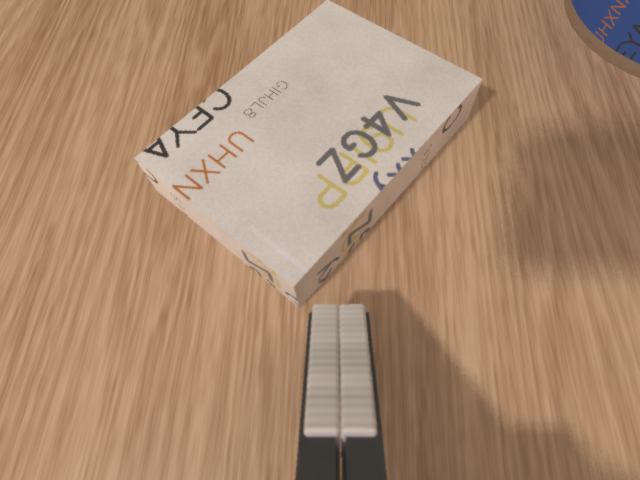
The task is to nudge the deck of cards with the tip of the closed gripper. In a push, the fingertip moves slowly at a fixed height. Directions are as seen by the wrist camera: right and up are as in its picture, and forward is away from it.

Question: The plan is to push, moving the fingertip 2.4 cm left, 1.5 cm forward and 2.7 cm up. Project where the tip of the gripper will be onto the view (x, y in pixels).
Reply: (253, 231)

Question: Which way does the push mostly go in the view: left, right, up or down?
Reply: up

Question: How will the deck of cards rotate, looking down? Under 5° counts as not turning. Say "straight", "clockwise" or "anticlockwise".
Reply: clockwise
